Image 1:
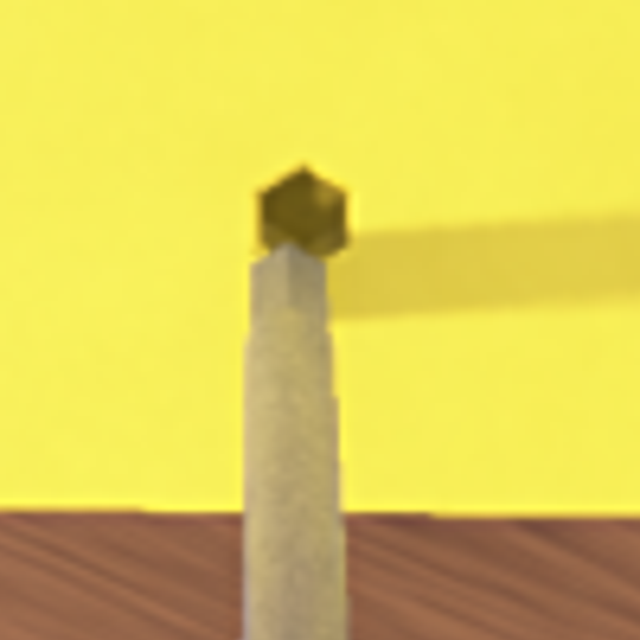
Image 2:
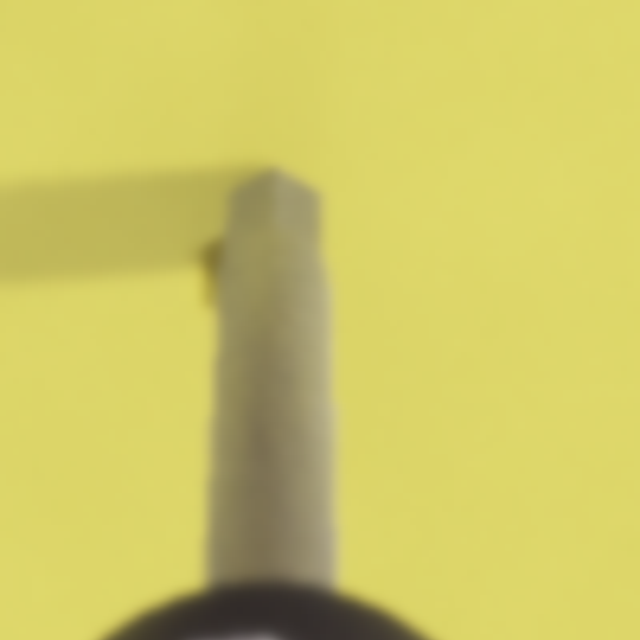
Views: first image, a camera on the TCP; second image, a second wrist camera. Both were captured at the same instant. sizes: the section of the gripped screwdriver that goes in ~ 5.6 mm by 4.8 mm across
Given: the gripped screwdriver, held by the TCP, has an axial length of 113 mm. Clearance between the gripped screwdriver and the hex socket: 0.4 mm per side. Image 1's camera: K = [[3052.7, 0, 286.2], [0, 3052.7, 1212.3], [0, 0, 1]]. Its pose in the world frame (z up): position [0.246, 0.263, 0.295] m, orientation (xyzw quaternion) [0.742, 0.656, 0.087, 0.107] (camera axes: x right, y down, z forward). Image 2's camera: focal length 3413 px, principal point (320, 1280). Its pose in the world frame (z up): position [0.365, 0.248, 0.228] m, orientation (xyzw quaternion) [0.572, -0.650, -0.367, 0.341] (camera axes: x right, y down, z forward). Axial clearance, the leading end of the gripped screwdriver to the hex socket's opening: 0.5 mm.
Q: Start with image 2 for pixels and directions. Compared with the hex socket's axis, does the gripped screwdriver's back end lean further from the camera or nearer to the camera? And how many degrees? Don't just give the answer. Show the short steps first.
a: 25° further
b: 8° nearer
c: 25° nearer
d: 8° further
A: Tip at (274, 217)
30 mm back along its center line: (271, 443)
If it were straight, that would be at (287, 528)
The difference has a component of 81.9 px nearer to the camera
At about 19.96 px/mm, that's 81.9 / 19.96 = 4.1 mm
Its back end leans asin(4.1 / 30) = 8° that way, so its tip points further from the camera
So: b
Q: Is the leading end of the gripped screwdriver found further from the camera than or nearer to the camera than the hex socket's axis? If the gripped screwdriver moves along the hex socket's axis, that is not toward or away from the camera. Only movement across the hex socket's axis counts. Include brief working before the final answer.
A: Image 2: tip at (274, 217), hex socket at (254, 280)
Image 1: tip at (287, 284), hex socket at (304, 221)
Let g be the gap along the axis, d the offset away from image 2's camera, and s the offset to the right in image 2
s ≈ 1.2 mm
In image 2 it looks -3.1 mm out along the axis: 0.46 g + 0.89 d - 0.01 s = -3.1
In image 1 it looks 3.8 mm out along the axis: 0.25 g - 0.97 d + 0.06 s = 3.8
Solving: g = 0.5 mm, d = -3.7 mm
So: Nearer
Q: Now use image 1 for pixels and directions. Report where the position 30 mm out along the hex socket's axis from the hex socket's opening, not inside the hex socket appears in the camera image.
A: (299, 366)
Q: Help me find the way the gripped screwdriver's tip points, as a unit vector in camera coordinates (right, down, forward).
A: [-0.01, -0.65, 0.76]
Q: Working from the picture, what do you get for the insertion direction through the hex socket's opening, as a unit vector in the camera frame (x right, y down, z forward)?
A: [0.01, -0.54, 0.84]
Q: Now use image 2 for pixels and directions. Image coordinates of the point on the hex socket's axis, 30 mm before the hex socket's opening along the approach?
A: (264, 594)
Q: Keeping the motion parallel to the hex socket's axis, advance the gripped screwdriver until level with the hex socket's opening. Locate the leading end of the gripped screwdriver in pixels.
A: (274, 213)
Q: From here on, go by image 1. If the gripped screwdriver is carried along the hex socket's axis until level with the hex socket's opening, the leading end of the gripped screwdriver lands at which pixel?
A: (287, 282)
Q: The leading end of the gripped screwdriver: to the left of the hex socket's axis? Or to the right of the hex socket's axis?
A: Left
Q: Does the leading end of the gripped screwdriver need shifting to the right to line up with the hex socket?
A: Yes
